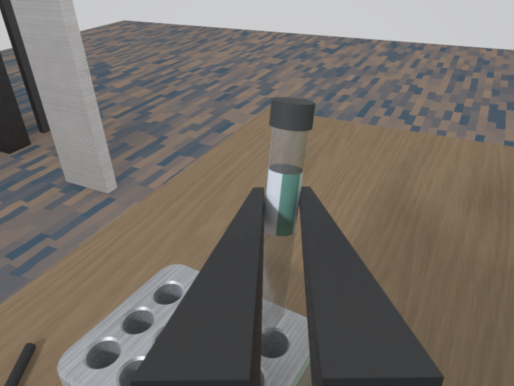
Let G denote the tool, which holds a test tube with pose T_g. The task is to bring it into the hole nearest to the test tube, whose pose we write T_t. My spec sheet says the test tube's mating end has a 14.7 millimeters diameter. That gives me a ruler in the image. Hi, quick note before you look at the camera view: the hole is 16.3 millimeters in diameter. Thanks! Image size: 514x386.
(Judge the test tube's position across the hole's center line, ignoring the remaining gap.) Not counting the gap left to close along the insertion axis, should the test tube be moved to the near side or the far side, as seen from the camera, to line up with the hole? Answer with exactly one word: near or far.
far

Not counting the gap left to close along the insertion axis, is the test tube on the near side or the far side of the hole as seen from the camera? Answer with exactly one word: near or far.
near

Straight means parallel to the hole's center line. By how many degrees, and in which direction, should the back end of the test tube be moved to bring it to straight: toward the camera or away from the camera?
11.3°, toward the camera

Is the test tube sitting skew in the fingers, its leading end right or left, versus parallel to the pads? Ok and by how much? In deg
Left, 7.3°

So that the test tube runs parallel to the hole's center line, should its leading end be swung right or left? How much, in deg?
Right, 7.4°

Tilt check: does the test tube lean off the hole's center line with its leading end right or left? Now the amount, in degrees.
Left, 7.4°
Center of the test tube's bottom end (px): (266, 332)
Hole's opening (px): (272, 342)
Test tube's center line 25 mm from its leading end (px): (272, 287)
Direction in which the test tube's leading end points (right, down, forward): [-0.10, 0.94, 0.32]
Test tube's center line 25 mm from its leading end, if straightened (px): (265, 294)
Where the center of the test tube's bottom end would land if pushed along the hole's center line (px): (267, 346)
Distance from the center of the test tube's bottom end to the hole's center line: 3.2 mm
